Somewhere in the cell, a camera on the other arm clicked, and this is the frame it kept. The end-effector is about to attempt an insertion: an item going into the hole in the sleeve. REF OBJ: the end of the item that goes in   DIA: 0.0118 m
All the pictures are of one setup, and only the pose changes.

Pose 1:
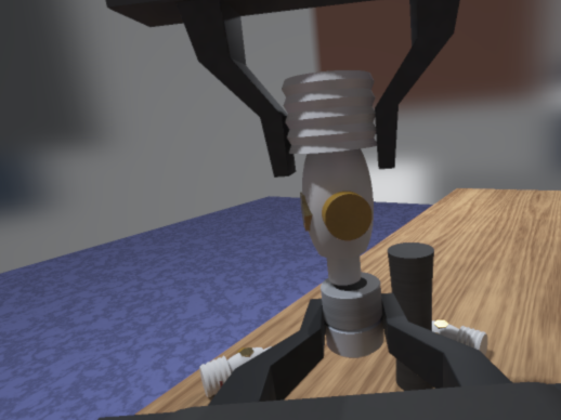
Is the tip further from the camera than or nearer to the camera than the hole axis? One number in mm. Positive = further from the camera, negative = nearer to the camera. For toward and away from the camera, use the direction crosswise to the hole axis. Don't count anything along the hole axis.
1

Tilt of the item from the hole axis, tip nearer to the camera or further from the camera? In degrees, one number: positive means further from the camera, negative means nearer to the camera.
0

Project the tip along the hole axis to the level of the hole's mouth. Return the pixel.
x=345, y=282

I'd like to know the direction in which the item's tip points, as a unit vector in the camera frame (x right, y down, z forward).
[0.08, 0.97, 0.24]

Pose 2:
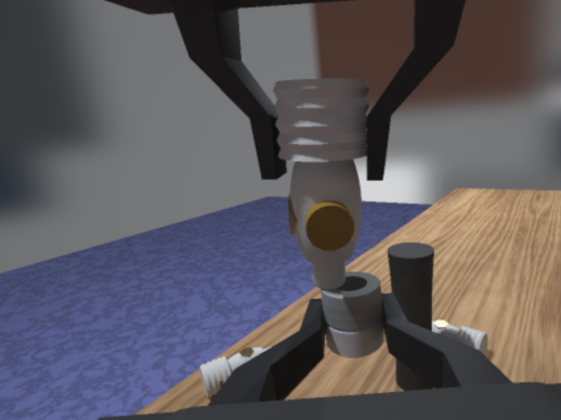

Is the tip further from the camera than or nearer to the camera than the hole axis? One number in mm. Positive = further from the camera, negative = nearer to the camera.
2

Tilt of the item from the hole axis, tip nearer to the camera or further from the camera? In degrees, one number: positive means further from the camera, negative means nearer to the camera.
5

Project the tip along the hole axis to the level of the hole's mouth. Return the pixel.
x=329, y=283

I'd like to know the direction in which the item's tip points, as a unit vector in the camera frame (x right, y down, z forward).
[0.03, 0.95, 0.31]

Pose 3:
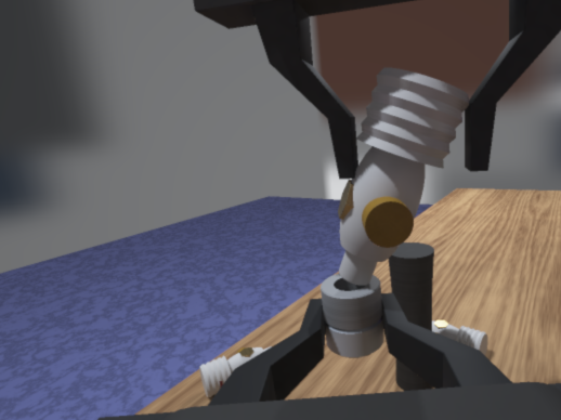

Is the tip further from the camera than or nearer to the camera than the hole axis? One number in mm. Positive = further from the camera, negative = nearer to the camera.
0

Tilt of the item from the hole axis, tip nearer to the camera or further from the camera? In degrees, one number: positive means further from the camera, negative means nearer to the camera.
3

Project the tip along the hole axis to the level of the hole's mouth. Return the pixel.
x=354, y=283

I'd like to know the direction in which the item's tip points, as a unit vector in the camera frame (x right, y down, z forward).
[-0.31, 0.91, 0.27]
